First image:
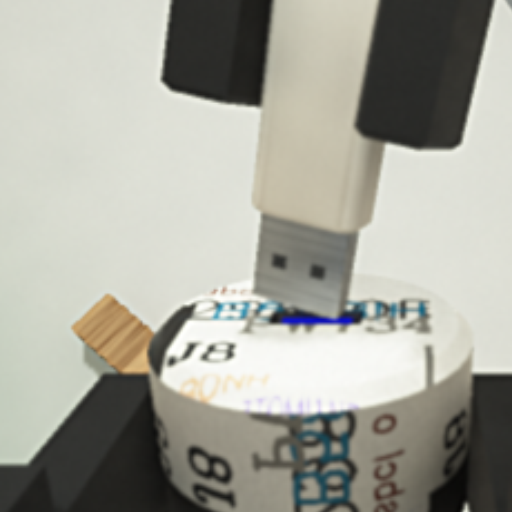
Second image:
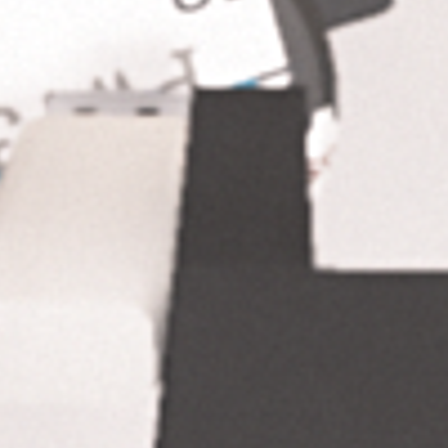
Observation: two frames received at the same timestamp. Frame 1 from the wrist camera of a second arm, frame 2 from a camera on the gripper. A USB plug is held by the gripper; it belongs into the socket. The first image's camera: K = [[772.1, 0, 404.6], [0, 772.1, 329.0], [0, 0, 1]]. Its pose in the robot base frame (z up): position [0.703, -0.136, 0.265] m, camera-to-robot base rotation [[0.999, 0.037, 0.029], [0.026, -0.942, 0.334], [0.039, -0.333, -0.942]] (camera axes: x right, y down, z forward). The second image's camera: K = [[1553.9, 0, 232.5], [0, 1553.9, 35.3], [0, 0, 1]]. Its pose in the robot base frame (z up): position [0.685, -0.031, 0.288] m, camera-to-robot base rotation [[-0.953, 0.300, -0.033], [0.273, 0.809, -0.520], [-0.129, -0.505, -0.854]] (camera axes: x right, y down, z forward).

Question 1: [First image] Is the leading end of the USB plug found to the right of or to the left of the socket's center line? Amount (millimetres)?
Left, 2 mm
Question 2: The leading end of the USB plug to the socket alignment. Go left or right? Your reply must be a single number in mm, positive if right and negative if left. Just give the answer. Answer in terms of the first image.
2
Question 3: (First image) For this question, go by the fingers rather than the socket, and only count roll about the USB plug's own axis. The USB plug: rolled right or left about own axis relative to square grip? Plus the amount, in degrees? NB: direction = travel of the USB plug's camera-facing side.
0°
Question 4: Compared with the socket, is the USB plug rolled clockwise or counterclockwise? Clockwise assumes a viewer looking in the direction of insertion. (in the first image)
Clockwise
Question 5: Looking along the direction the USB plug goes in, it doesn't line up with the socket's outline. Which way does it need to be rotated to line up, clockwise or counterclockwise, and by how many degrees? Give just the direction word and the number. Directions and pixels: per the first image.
counterclockwise 16
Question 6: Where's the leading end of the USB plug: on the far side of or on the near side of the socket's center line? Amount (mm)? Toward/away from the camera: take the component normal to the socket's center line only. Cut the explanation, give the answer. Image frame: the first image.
Near side, 2 mm
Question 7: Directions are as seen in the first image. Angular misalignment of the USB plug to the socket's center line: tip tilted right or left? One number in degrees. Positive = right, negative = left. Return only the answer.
-11
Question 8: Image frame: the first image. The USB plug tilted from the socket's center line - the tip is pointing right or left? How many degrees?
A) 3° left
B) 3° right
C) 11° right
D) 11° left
D
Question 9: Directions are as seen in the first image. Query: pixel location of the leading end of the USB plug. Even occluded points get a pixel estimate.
(299, 302)
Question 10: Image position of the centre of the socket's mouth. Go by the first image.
(316, 317)
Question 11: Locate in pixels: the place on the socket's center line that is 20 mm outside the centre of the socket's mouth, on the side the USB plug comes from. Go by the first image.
(309, 171)
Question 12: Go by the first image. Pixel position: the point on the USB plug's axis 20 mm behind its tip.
(320, 153)
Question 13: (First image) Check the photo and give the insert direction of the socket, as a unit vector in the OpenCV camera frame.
[0.00, 0.92, 0.40]
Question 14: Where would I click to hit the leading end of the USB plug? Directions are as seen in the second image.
(123, 113)
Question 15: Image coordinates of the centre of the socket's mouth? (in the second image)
(106, 132)
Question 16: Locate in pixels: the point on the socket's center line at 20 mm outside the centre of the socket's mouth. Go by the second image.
(126, 208)
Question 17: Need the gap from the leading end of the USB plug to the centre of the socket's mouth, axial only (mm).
3 mm
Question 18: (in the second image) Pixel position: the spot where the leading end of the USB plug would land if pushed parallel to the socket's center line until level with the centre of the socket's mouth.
(120, 104)
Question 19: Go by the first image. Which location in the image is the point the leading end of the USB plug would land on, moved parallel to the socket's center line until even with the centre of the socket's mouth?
(300, 323)
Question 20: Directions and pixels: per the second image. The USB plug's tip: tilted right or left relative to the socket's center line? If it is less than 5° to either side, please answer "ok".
Right
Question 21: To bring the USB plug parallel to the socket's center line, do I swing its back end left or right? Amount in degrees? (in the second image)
Right, 11°
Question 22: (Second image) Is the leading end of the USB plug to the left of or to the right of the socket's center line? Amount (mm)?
Right, 2 mm
